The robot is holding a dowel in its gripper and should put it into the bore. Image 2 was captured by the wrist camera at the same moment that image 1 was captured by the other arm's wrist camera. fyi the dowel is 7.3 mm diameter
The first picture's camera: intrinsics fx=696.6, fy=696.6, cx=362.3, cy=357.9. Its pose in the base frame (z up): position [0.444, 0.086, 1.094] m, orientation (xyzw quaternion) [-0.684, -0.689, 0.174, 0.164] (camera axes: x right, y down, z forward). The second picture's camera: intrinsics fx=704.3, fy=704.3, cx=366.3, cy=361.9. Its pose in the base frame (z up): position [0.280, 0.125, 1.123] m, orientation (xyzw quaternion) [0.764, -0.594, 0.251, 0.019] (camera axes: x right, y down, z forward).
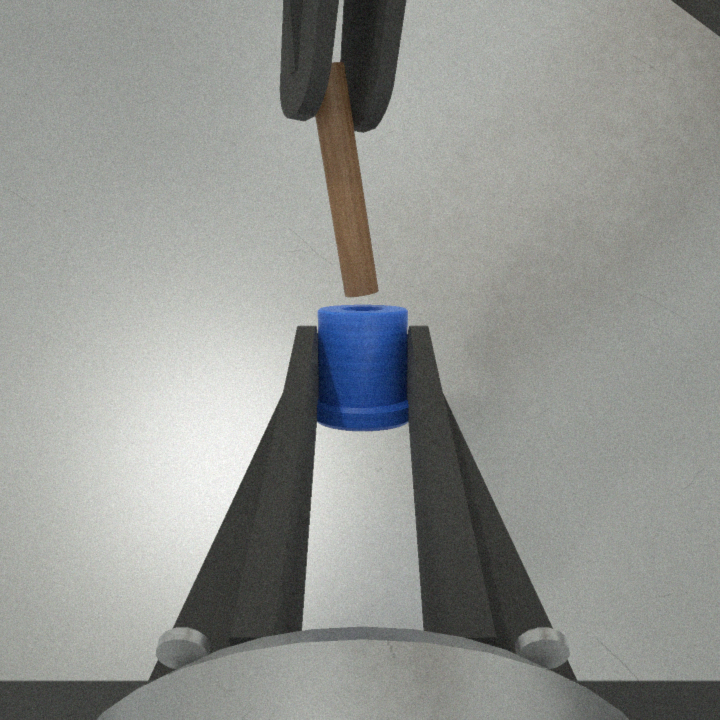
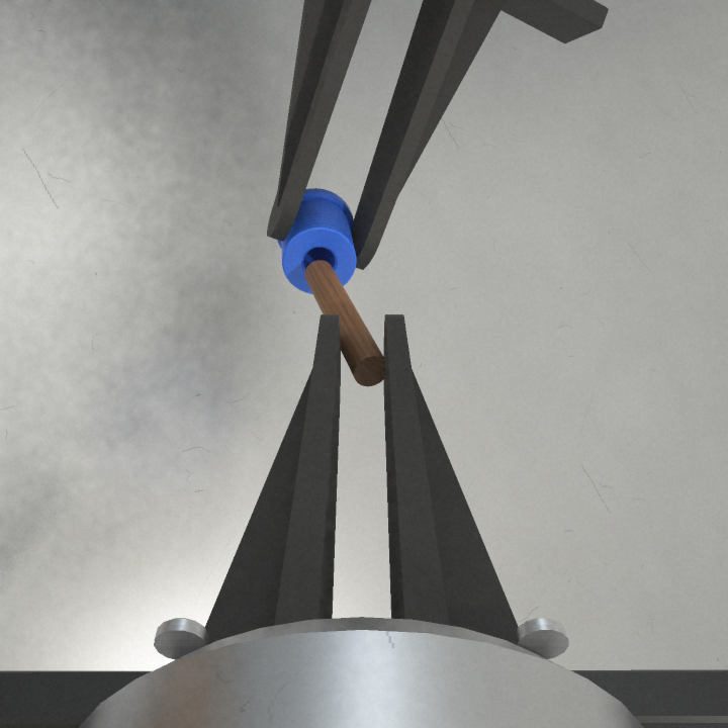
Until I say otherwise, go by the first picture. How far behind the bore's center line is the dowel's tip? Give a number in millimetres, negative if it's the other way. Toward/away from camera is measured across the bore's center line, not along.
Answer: 1.5
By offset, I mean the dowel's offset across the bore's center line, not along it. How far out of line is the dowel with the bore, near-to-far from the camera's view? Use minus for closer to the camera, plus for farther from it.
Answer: +1.5 mm
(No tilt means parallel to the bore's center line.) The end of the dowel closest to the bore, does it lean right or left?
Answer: It leans right.
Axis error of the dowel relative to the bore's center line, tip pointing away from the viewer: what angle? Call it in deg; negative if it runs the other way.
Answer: 5
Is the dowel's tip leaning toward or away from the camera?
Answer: It's leaning away from the camera.
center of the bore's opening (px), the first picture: [362, 308]
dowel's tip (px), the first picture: [361, 293]
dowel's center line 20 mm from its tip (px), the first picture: [346, 198]
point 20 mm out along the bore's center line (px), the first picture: [362, 211]
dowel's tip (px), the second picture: [318, 273]
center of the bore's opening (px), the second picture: [319, 262]
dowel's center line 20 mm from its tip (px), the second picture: [339, 311]
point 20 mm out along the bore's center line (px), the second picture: [324, 301]
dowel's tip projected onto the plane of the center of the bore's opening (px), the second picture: [318, 267]
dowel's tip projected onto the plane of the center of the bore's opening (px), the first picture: [361, 307]
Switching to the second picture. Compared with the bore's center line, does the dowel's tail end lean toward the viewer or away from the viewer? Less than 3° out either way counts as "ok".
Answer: ok
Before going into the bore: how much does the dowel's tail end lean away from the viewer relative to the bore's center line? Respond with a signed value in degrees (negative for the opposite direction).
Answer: 0
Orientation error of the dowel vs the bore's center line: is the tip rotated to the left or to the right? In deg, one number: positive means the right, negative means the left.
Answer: -10
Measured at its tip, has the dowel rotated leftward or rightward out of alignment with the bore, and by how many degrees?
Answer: Leftward, 10°
